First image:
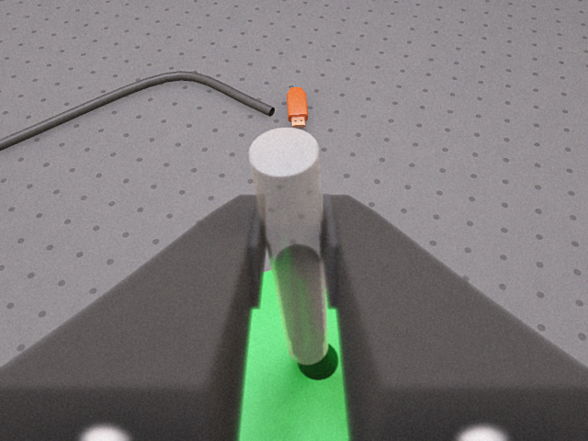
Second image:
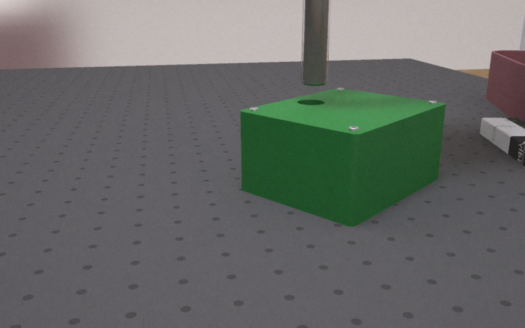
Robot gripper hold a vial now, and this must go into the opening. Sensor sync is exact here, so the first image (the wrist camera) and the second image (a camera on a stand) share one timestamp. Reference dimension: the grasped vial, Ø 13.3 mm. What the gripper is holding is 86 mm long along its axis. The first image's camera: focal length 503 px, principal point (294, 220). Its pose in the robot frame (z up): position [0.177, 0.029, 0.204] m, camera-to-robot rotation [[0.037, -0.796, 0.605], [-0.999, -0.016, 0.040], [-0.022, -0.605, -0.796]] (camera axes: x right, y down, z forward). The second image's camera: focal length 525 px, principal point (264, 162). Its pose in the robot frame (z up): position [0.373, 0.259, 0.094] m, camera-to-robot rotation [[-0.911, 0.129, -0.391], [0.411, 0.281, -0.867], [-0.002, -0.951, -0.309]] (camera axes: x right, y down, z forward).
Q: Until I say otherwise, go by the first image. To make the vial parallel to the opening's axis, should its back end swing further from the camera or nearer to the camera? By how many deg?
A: 1° nearer

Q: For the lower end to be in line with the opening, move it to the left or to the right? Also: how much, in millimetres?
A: 3.5 mm right

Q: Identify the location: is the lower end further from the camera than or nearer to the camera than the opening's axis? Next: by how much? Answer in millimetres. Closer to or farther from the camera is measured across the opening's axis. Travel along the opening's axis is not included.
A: 0.4 mm further

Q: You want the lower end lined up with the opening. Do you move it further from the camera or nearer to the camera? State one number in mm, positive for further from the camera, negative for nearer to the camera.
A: -0.4
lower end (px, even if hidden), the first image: (307, 346)
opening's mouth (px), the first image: (317, 359)
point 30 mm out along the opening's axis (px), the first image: (319, 320)
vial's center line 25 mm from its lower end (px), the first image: (302, 308)
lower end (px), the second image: (314, 83)
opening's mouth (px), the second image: (311, 102)
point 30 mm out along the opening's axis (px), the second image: (312, 42)
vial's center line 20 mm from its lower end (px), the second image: (315, 42)
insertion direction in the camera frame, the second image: [0.00, 0.95, 0.31]
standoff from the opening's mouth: 10.3 mm
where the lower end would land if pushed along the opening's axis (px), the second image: (313, 103)
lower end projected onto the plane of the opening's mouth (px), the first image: (307, 358)

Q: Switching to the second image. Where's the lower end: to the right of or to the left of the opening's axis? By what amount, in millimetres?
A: 1.3 mm right

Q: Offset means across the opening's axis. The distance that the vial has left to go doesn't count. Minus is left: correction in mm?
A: -1.3 mm
